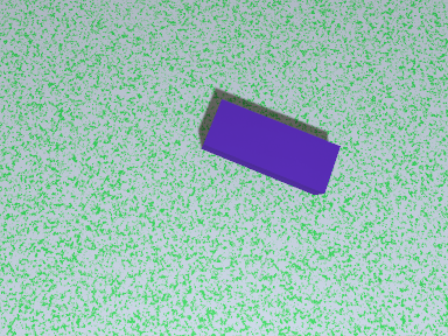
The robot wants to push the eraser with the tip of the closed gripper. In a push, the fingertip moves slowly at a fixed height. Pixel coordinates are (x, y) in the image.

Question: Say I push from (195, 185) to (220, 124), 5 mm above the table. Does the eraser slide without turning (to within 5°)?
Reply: No

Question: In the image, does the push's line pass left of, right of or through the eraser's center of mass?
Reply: Left of it

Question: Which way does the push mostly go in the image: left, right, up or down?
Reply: up
